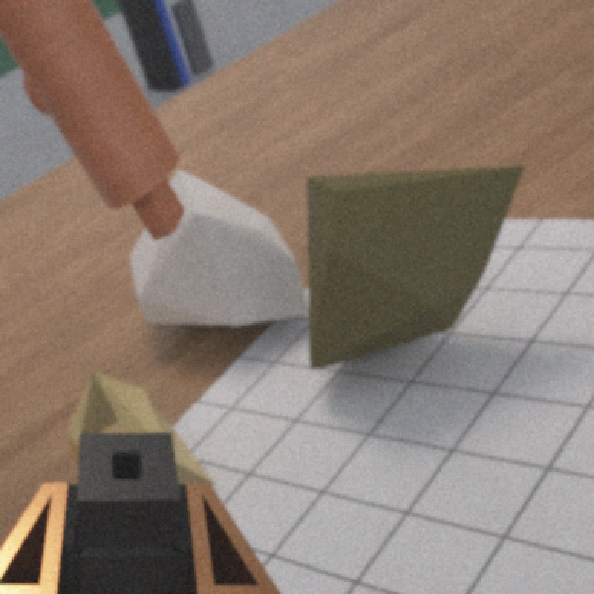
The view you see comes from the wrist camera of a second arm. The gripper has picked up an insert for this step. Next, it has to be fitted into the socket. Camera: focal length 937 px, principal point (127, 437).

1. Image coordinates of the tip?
(169, 225)

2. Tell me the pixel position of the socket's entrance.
(127, 464)

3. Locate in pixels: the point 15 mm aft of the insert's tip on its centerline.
(99, 107)

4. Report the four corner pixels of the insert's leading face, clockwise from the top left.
(165, 218), (186, 209), (173, 233), (152, 242)

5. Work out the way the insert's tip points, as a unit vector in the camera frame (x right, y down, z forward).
[0.51, 0.73, 0.46]

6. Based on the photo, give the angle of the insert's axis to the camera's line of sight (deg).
72.0

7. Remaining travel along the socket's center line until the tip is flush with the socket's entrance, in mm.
27.9 mm

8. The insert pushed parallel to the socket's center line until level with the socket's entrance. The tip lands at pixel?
(164, 435)

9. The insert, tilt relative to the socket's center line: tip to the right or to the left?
right

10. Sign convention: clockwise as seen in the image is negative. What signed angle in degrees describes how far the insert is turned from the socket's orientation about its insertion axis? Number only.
-21.5

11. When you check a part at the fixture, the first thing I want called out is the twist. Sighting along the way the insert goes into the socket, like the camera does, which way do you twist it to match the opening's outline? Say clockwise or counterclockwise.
counterclockwise

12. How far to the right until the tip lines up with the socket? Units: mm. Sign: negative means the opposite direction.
-4.6

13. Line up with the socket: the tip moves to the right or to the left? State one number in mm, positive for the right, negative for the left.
-4.6

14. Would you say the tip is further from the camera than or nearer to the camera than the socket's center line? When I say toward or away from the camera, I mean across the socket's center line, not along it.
further

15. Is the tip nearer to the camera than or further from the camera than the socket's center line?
further

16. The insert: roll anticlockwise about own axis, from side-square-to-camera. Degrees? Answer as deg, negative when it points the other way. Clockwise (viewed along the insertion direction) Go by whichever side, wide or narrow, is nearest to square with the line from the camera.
-28.3
